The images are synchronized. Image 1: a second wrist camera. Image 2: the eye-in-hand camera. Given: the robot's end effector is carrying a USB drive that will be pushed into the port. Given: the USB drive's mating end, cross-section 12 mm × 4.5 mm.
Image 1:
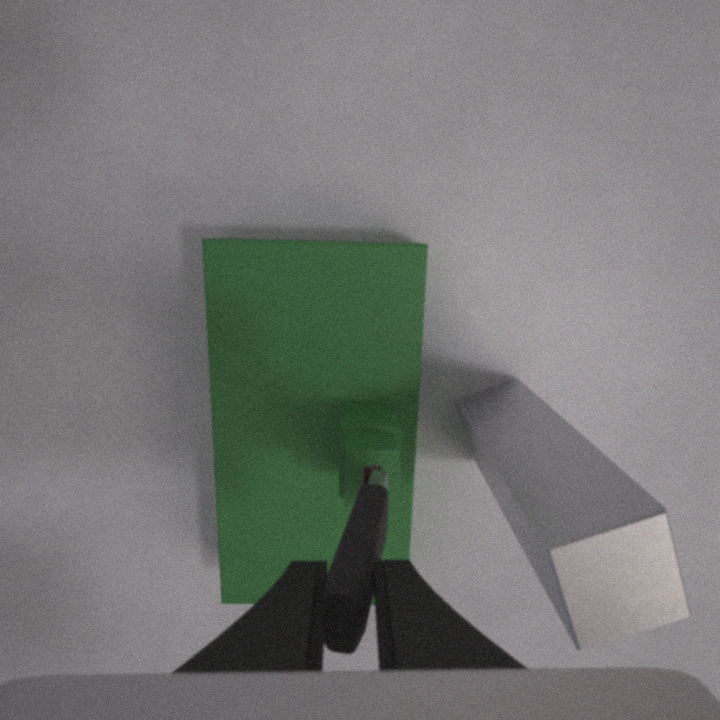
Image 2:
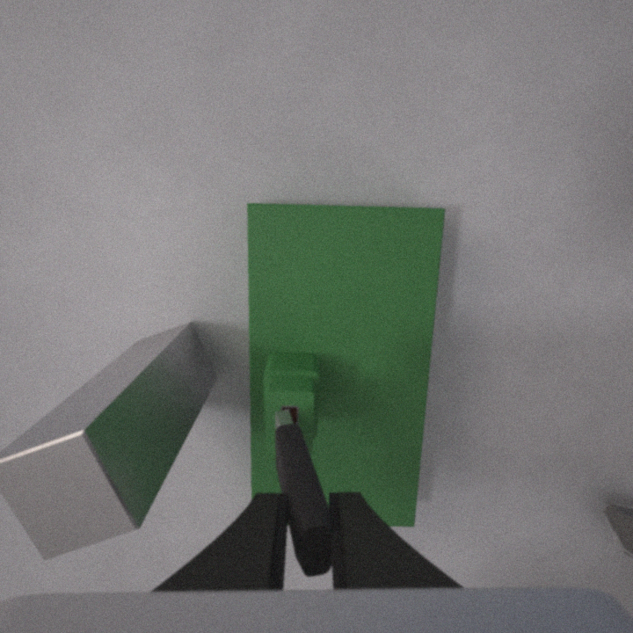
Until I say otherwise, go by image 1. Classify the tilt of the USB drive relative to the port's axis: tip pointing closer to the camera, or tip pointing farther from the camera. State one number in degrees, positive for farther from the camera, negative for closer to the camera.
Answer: 2
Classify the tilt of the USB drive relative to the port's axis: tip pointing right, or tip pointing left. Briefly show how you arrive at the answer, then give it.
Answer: Tip at [380, 488]
50 mm back along its center line: [343, 614]
If it were straight, that would be at [395, 621]
The difference has a component of 51.1 px left
At about 5.25 px/mm, that's 51.1 / 5.25 = 9.7 mm
Its back end leans asin(9.7 / 50) = 11° that way, so its tip points right
Answer: Right
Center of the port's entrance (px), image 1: [371, 486]
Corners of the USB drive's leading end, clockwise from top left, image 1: [372, 469], [388, 470], [387, 508], [372, 506]
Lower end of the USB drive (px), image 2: [282, 427]
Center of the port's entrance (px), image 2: [289, 424]
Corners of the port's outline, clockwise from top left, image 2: [282, 406], [297, 407], [296, 440], [282, 440]
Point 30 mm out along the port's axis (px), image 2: [284, 480]
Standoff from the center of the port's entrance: 1.7 mm
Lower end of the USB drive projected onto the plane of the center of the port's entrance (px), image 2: [282, 424]
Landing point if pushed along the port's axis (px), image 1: [379, 486]
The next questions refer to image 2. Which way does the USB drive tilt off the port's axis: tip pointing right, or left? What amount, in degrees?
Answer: Left, 11°
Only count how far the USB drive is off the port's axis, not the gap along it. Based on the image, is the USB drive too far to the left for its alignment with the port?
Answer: Yes
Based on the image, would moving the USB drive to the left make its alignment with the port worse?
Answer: Yes
